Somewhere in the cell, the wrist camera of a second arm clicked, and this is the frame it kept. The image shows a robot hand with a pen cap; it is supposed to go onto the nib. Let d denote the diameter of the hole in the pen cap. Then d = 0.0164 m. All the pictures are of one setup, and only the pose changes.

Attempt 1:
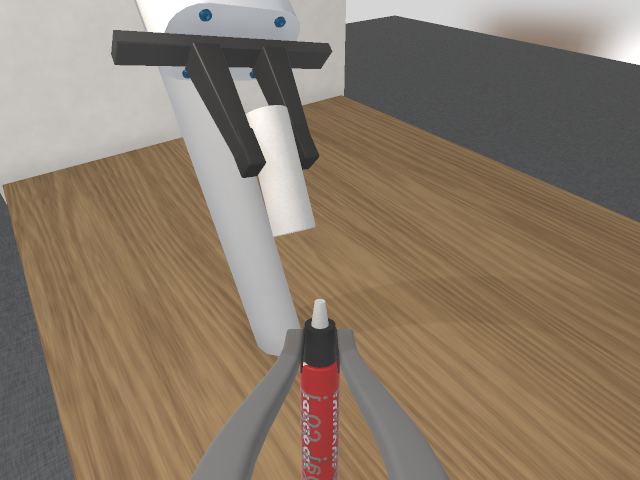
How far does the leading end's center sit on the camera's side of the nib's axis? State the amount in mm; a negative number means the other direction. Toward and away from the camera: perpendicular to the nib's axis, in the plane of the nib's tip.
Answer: -10.5

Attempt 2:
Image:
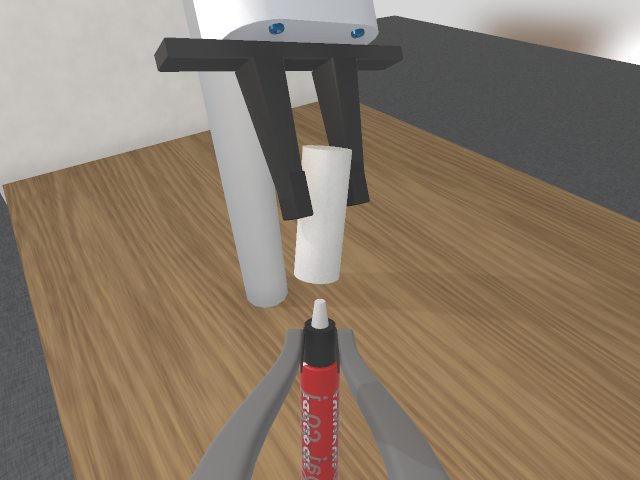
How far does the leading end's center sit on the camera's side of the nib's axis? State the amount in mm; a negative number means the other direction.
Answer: 0.8

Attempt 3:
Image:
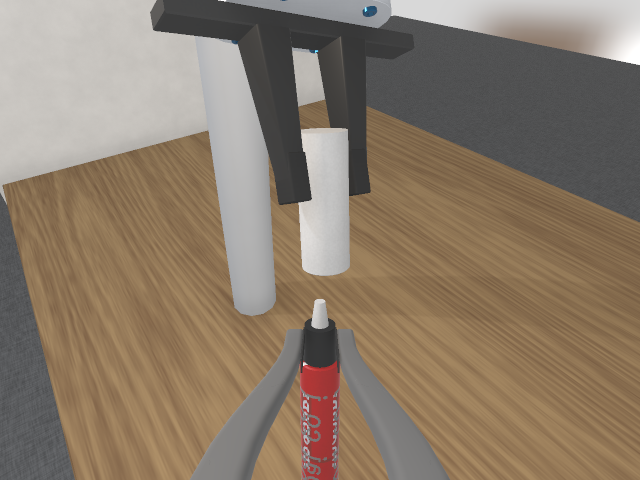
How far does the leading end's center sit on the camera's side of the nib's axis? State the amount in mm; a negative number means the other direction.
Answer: 7.5

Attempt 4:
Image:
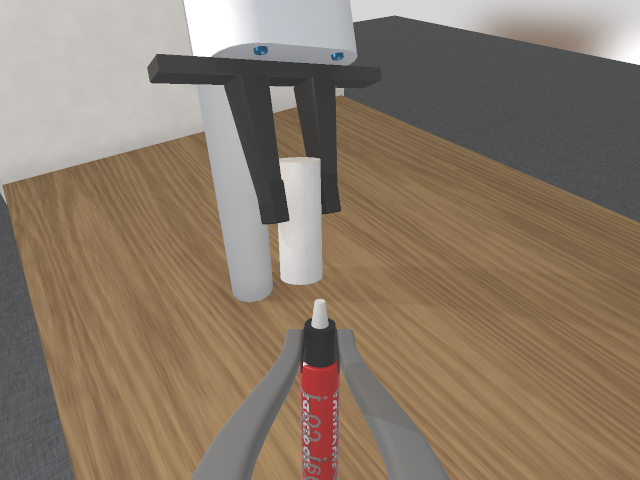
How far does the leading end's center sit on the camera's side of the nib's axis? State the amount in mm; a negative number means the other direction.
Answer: -12.0

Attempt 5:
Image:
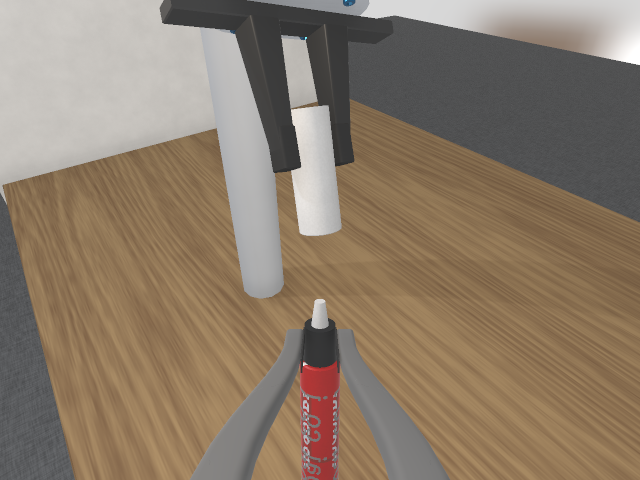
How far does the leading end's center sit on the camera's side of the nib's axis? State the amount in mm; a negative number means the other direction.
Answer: -16.7

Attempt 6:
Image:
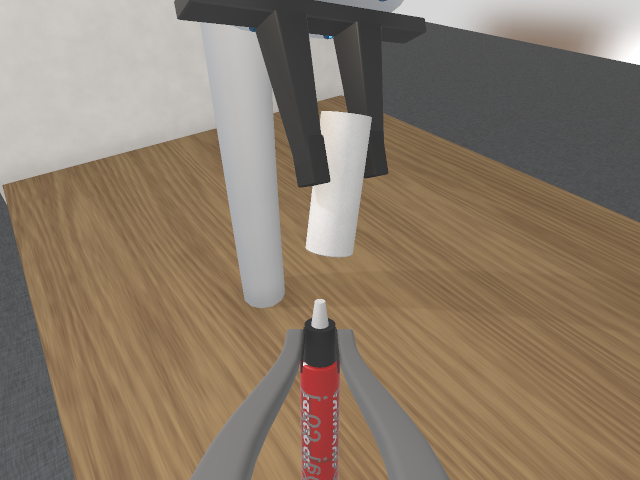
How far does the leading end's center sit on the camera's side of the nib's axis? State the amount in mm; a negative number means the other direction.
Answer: 5.3

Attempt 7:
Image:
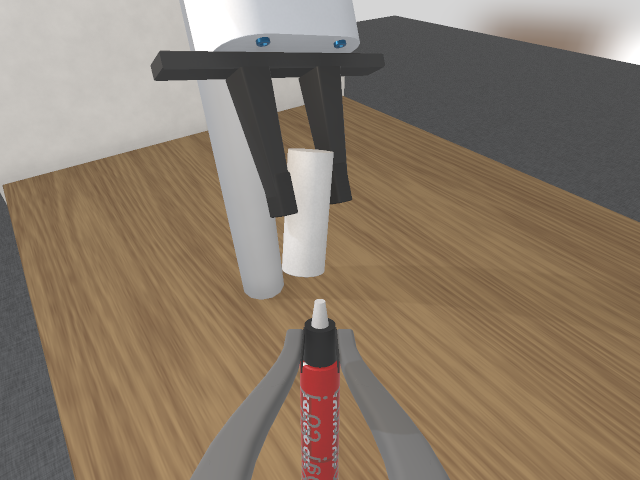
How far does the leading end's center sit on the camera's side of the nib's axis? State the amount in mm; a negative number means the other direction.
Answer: -11.0

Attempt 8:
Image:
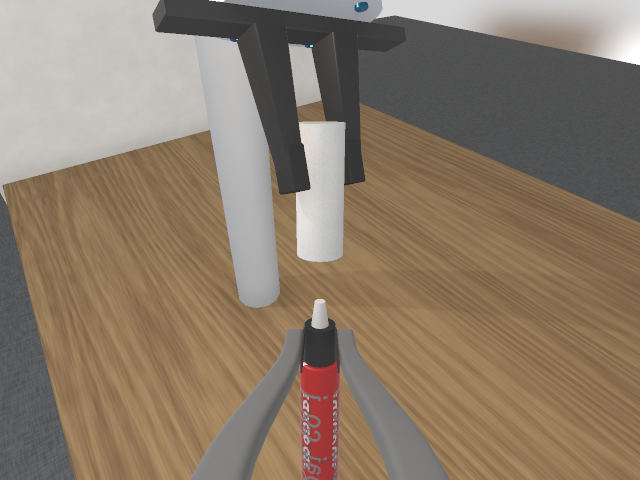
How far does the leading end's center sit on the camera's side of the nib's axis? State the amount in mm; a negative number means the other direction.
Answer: 0.0
